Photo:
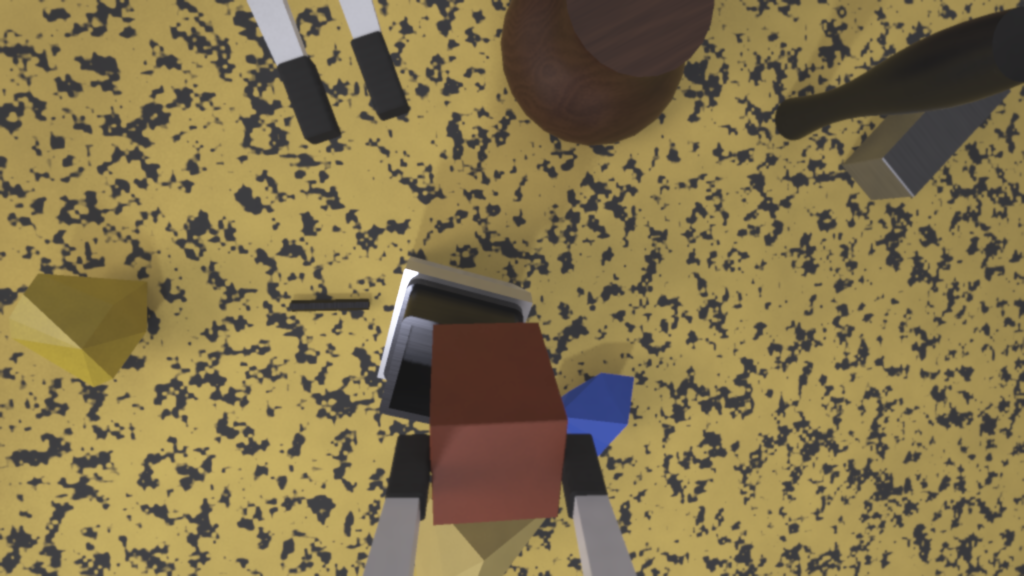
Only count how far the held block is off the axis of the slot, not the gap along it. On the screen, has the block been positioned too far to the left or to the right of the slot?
It has been positioned too far to the right.

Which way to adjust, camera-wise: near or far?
Far.

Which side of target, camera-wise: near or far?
Near.

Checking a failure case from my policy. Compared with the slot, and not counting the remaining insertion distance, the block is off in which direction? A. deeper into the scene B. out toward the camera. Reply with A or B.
B

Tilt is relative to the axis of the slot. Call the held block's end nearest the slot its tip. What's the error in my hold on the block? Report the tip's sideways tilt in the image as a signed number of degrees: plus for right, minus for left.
-4°

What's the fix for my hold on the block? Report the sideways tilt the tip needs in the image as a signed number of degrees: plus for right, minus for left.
4°

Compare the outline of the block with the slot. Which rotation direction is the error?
Counterclockwise

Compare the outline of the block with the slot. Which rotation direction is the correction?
Clockwise

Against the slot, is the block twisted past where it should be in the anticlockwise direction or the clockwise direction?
anticlockwise
